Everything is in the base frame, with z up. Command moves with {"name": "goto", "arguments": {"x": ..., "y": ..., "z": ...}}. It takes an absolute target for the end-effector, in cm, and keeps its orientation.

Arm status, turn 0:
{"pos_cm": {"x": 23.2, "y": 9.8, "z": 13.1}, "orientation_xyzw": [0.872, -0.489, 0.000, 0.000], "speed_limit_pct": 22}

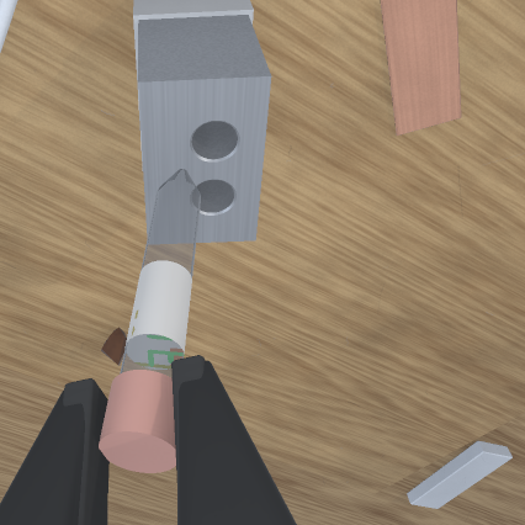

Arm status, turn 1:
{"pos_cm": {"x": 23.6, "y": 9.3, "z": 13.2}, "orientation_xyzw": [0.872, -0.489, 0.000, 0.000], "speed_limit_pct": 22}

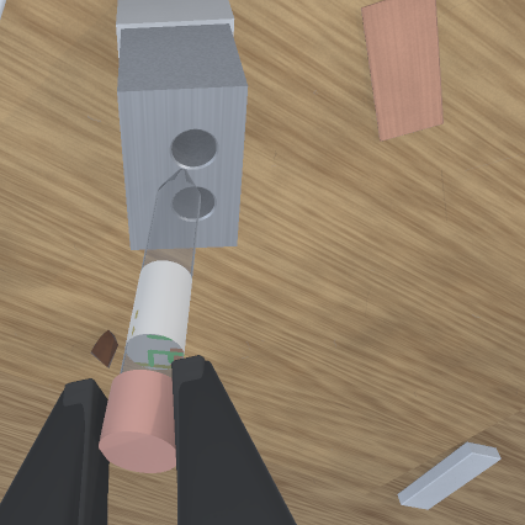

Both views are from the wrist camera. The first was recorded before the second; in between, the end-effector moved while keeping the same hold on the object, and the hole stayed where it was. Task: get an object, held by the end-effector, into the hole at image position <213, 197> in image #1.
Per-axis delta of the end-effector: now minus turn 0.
{"x": 0.4, "y": -0.5, "z": 0.1}

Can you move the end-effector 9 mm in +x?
{"name": "goto", "arguments": {"x": 24.5, "y": 9.3, "z": 13.2}}
